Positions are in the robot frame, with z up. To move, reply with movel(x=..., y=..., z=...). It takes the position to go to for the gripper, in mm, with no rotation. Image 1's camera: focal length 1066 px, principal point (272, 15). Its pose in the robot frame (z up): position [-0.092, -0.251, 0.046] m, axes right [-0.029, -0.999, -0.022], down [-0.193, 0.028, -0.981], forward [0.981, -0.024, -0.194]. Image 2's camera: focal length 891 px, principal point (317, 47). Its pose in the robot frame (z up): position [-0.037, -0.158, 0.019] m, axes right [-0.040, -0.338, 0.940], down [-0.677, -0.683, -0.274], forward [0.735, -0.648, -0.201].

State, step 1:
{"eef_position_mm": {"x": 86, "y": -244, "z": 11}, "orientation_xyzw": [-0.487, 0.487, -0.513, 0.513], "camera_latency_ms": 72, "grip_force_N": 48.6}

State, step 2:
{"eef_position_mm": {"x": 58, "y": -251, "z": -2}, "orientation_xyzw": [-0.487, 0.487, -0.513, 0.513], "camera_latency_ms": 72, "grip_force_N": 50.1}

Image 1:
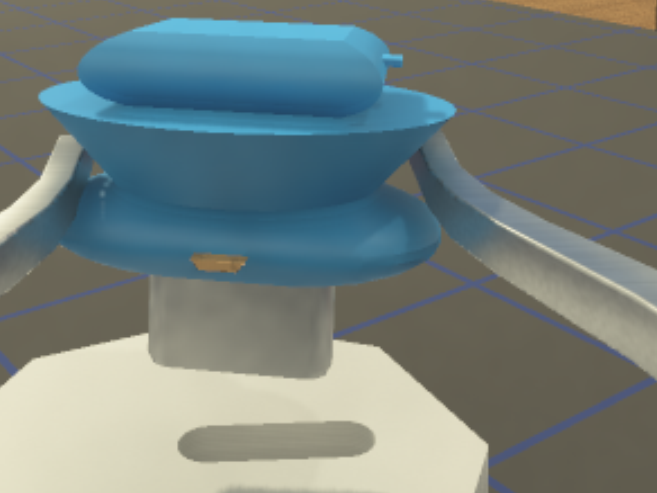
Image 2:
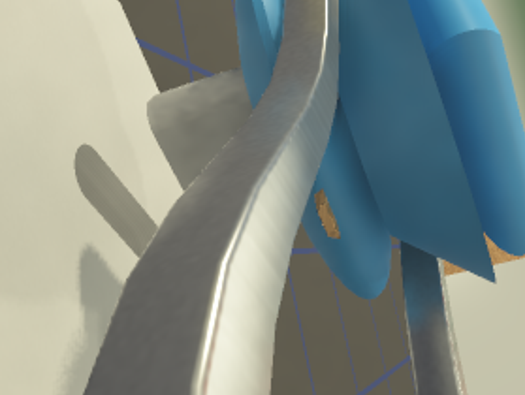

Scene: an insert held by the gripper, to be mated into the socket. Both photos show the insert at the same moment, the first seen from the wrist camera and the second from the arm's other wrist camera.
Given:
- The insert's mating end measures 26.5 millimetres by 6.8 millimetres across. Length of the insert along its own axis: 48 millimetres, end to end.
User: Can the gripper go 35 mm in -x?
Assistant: movel(x=23, y=-251, z=-2)

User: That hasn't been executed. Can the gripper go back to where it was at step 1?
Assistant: movel(x=86, y=-244, z=11)

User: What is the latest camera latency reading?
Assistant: 72 ms
